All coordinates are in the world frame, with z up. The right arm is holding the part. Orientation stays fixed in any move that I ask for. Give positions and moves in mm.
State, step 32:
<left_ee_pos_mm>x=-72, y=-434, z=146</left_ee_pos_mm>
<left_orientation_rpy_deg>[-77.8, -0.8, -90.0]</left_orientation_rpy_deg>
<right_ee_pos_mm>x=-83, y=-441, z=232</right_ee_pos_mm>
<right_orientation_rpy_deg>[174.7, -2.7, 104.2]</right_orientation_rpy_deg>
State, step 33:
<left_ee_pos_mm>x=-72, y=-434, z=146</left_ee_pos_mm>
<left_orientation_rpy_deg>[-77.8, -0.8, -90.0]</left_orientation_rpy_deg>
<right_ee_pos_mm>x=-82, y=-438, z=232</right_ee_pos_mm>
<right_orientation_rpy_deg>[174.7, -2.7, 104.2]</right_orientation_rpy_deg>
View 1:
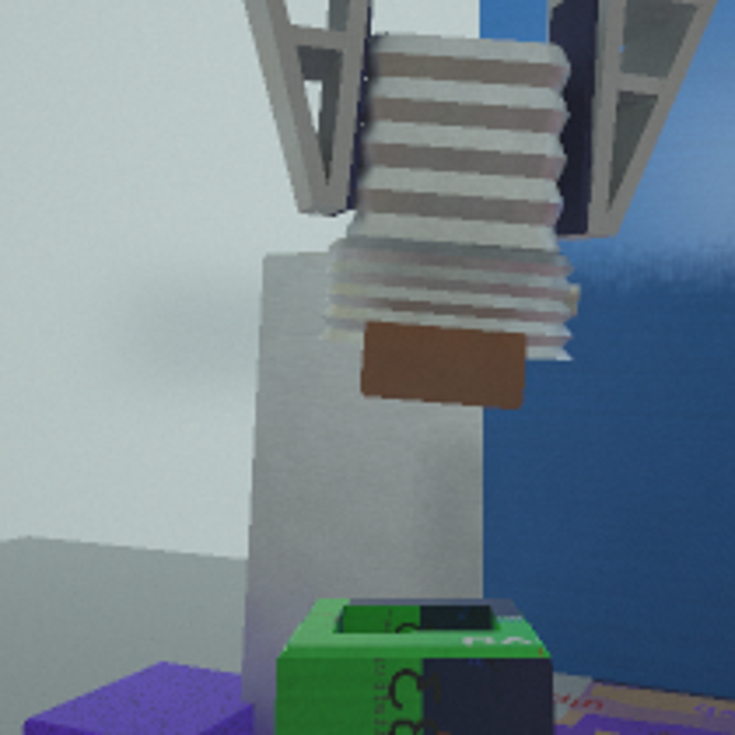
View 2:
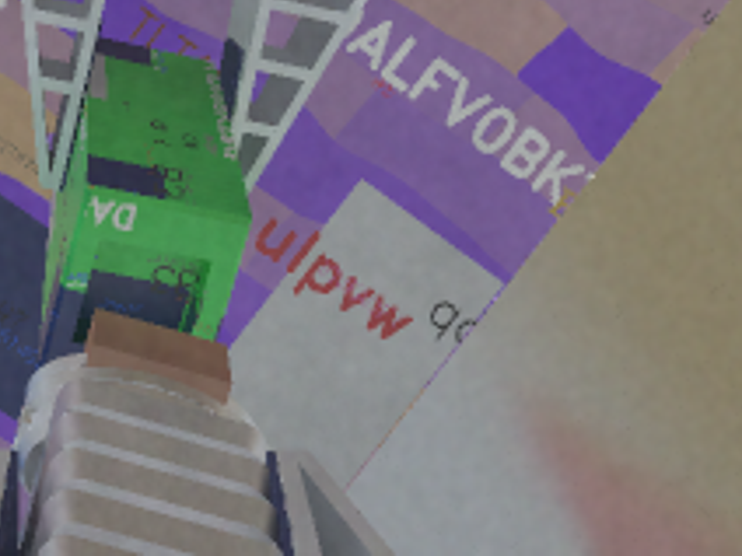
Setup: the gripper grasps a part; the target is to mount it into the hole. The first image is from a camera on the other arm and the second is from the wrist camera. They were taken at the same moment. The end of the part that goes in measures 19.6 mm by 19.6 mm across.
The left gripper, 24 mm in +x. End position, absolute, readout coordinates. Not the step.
x=-48, y=-434, z=146
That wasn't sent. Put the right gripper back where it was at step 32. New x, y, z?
x=-83, y=-441, z=232
